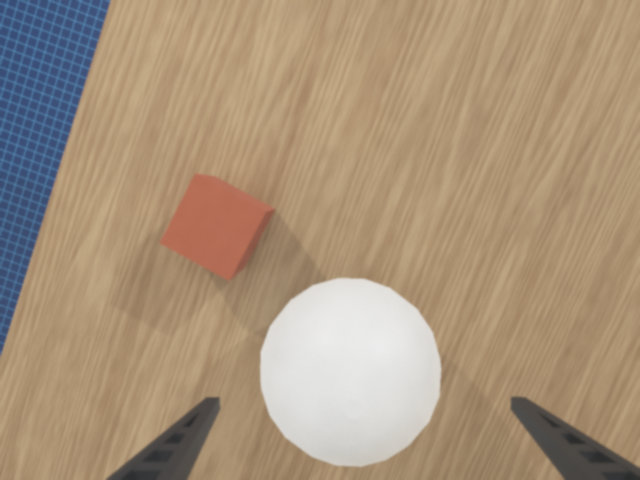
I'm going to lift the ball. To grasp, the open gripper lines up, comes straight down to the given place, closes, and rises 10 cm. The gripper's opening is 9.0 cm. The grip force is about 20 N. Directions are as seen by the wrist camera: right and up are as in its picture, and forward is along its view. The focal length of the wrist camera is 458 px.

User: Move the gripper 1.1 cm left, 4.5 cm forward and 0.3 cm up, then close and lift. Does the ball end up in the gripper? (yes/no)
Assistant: yes
